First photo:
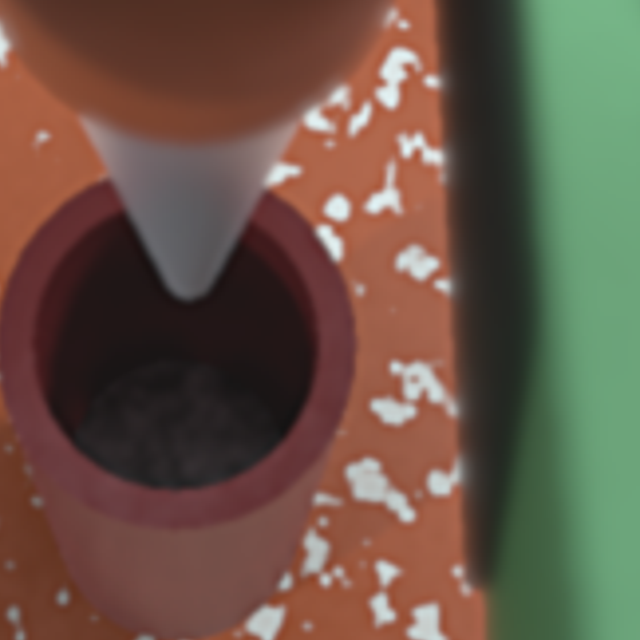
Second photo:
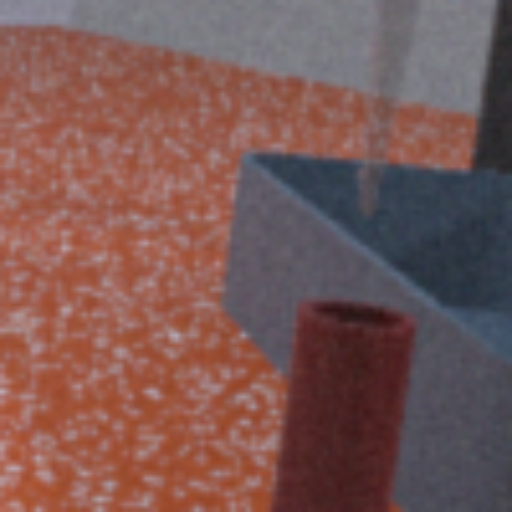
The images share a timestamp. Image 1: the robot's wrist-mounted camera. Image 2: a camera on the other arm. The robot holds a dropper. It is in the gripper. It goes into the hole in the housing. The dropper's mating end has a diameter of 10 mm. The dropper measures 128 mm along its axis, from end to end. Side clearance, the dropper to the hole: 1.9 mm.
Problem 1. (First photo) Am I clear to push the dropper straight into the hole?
Yes. It's lined up and straight, so slide it straight in.
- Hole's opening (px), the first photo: [176, 342]
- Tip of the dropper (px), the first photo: [189, 274]
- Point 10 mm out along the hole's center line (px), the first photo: [175, 306]
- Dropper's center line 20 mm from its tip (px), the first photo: [189, 178]
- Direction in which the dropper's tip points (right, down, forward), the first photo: [0.01, 0.38, 0.92]
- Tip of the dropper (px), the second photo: [366, 212]
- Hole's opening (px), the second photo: [357, 314]
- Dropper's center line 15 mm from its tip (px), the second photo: [381, 107]
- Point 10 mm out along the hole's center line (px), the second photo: [367, 245]
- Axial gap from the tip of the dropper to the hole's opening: 14.7 mm
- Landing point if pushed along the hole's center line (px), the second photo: [352, 313]
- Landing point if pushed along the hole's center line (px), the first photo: [188, 329]

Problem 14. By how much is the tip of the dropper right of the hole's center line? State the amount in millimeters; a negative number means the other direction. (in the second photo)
-0.8
